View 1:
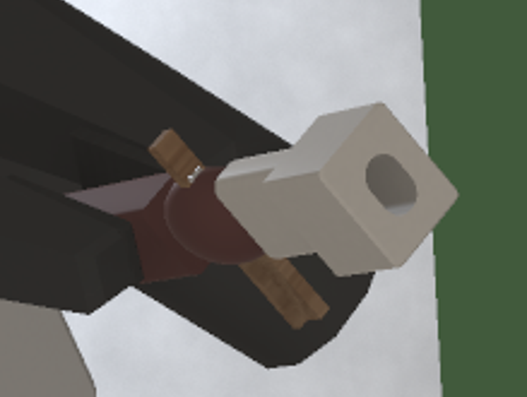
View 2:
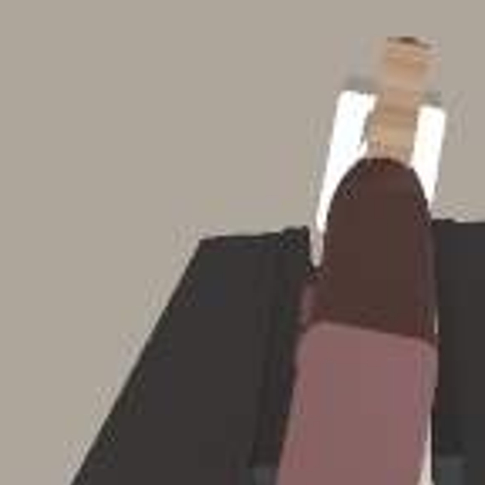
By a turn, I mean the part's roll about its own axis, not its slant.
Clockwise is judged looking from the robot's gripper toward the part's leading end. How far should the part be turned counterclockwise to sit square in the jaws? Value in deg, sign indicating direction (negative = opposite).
+13

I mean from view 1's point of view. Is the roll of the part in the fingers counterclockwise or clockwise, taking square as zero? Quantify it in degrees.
Counterclockwise, 13 degrees

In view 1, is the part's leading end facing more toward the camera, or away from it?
Toward

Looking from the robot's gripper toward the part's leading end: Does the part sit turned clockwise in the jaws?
Yes
